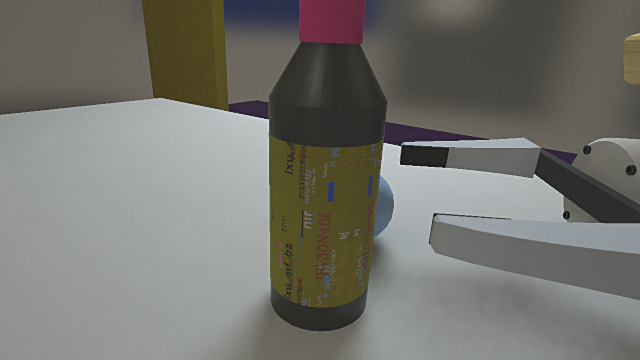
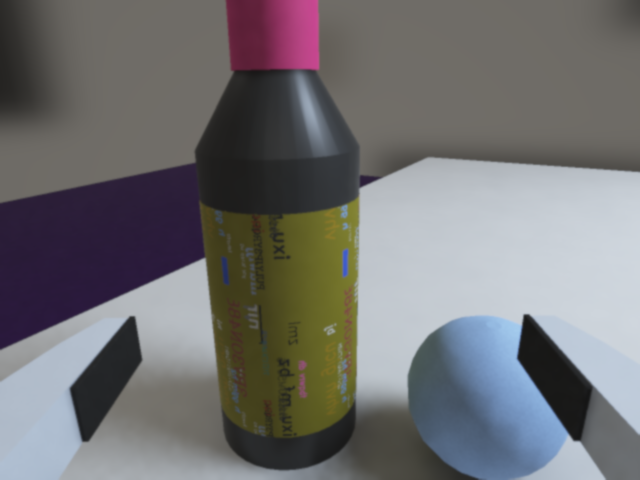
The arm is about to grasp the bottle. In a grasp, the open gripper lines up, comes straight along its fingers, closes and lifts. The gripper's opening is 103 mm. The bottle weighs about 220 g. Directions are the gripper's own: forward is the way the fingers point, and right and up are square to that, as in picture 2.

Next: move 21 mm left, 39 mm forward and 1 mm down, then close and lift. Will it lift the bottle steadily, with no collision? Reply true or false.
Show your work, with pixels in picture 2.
Open fingertips: [124, 282] and [413, 280]
Their height above the table: 66 mm
Way in: clear.
The fingers overlap it by 20 mm from their tips.
Width at the pads: 51 mm
Once gripped, the pads press on it about 20° from head-on.
Weight: about 220 g
Center of mass: [283, 269]
The pads can hold that.
Answer: true

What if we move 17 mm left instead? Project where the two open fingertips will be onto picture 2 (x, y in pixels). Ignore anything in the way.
[76, 338] and [454, 336]

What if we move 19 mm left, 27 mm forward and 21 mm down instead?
[125, 349] and [423, 347]

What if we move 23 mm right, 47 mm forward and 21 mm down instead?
[252, 319] and [522, 318]

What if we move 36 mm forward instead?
[180, 282] and [476, 280]
